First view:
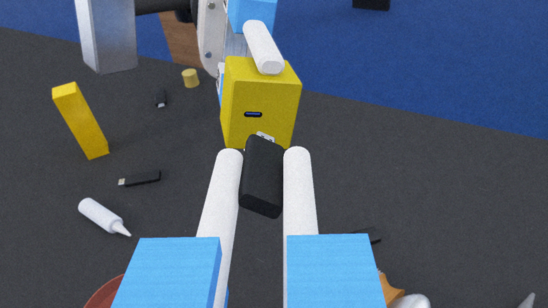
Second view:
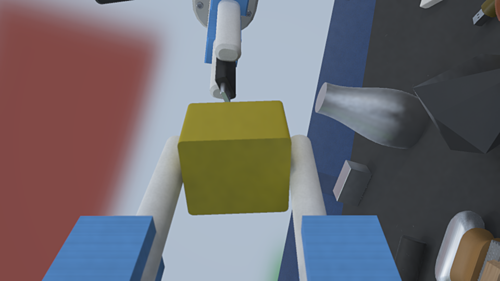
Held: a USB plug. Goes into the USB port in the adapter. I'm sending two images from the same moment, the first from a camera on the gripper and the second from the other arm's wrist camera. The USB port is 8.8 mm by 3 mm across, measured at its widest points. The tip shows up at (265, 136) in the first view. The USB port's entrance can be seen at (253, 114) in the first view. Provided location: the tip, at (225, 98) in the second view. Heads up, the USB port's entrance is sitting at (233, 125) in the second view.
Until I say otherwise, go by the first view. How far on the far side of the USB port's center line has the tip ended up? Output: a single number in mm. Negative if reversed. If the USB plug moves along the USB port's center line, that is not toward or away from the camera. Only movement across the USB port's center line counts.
-3.7

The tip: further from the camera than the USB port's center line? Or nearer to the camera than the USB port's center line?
nearer

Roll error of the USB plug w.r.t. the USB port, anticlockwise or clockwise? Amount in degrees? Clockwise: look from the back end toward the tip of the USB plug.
18° clockwise

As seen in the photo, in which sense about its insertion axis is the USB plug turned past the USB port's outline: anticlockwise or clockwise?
clockwise

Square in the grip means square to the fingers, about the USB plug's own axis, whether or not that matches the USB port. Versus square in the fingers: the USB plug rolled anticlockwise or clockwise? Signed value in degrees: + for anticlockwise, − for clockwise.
-30

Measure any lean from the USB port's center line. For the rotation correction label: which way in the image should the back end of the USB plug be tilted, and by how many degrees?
Right, 12°

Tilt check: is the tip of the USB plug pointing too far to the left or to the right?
right

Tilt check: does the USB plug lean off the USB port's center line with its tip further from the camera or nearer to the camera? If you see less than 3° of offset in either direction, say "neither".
further

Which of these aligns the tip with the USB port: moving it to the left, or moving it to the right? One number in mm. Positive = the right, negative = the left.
-1.9

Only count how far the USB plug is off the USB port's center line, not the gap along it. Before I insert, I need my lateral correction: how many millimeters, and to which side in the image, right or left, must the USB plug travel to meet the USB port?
1.9 mm, left
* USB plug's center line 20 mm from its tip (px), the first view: (263, 164)
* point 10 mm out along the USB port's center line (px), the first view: (256, 125)
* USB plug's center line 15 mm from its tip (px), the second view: (225, 78)
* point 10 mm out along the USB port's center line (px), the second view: (233, 114)
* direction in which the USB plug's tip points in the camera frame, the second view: [0.04, 0.72, -0.69]
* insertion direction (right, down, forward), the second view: [0.03, 0.54, -0.84]
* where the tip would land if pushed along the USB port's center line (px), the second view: (223, 126)
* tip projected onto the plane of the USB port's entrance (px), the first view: (254, 106)
